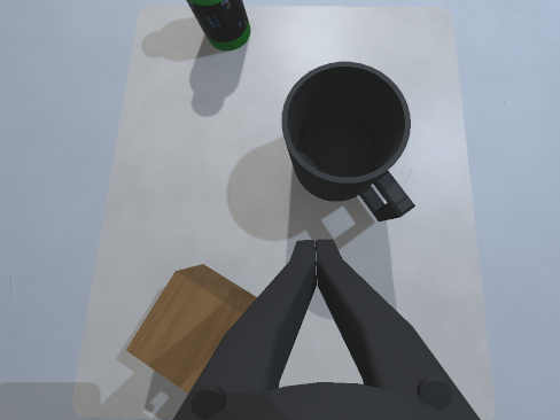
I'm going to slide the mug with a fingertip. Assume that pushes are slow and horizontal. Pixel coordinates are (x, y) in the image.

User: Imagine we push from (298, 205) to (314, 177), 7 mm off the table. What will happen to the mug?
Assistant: It slides, and turns clockwise by about 10° (seen from above).
